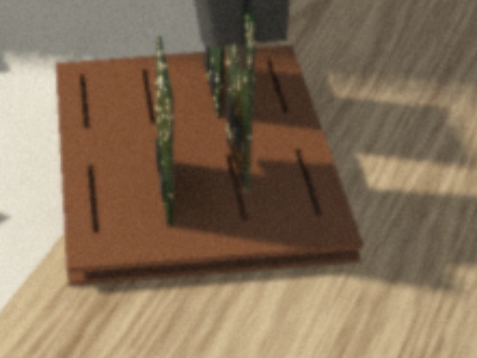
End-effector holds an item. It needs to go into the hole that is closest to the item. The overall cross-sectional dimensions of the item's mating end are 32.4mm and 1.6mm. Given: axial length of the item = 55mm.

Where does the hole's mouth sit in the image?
(236, 186)
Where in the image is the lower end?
(237, 165)
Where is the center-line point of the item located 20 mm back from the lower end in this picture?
(239, 109)
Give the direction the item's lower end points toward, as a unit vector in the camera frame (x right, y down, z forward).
[0.05, 0.81, 0.59]
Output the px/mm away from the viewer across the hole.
2.0
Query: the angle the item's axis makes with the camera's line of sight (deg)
59
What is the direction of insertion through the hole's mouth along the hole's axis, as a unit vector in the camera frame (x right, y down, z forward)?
[0.04, 0.70, 0.72]
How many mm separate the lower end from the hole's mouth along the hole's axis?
9 mm
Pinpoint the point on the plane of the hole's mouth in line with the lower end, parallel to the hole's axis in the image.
(236, 186)
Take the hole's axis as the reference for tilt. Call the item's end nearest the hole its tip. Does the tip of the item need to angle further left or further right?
Further left
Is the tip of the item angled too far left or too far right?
Too far right
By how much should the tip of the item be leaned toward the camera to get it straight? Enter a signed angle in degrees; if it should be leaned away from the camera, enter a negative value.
-10°
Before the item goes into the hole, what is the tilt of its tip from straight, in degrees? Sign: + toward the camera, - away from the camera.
+10°
